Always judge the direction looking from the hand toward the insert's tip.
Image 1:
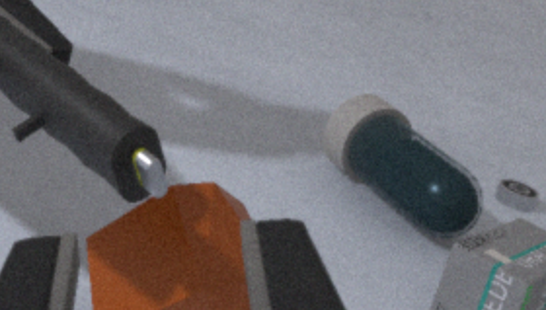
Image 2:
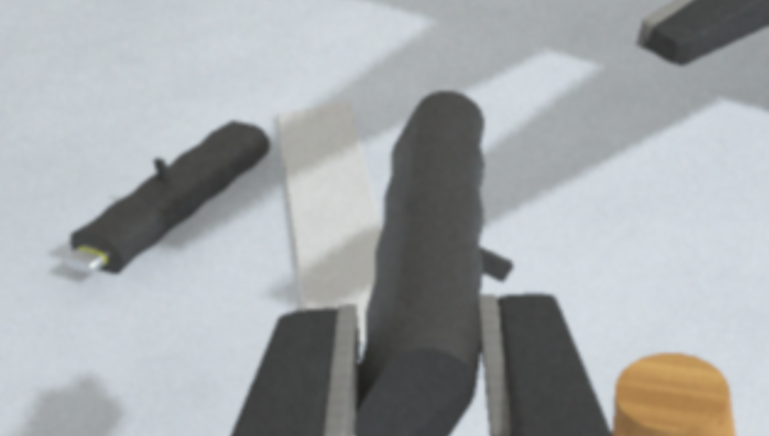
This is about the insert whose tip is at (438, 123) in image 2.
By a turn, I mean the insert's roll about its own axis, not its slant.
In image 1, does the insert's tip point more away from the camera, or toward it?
toward
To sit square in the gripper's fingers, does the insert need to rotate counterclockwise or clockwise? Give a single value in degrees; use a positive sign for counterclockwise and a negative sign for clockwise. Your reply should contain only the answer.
31
